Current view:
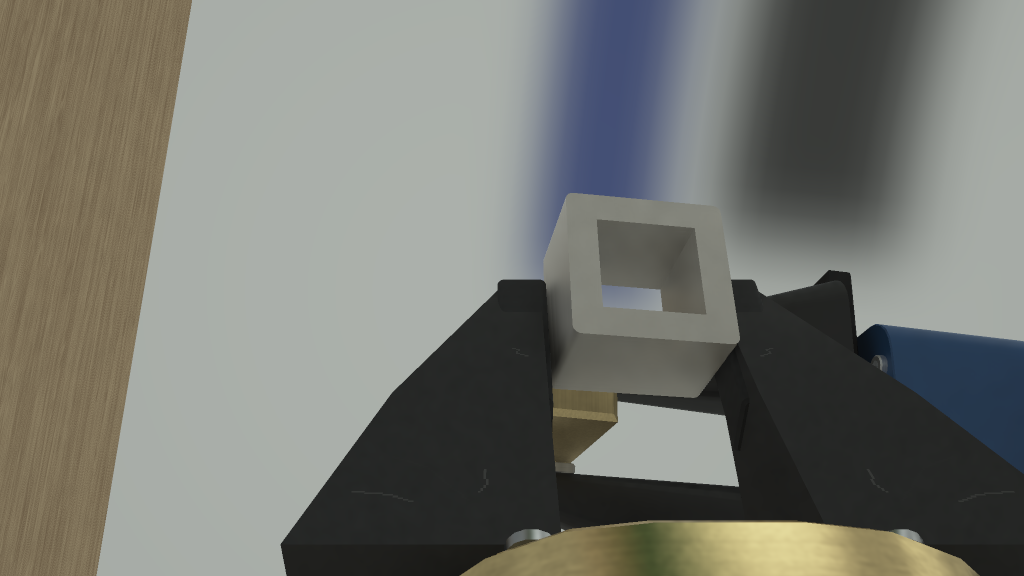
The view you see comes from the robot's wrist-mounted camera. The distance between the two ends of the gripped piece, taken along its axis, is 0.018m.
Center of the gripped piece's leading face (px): (619, 326)
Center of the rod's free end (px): (583, 380)
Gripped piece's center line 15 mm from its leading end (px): (645, 275)
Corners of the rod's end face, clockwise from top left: (552, 347), (612, 354), (613, 413), (552, 407)
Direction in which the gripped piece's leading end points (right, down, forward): [-0.16, 0.52, 0.84]
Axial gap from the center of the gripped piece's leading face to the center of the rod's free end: 23.1 mm
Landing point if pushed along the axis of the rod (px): (576, 373)
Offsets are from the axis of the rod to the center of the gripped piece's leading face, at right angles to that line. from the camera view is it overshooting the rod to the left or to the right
to the left
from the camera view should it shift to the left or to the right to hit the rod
to the right
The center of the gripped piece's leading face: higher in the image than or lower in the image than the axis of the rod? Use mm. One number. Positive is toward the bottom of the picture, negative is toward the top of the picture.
-1.2
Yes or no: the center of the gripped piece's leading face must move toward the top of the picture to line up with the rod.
No
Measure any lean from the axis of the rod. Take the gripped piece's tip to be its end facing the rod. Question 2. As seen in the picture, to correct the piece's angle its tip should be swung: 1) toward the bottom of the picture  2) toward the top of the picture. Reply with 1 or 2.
2
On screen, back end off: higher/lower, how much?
Higher, 7°
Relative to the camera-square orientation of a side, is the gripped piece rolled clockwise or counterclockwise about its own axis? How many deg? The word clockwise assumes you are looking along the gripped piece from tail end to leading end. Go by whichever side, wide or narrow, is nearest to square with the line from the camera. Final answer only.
Counterclockwise, 27°
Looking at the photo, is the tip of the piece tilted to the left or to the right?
To the right.
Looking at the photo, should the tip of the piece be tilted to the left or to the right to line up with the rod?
To the left.
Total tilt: 8°
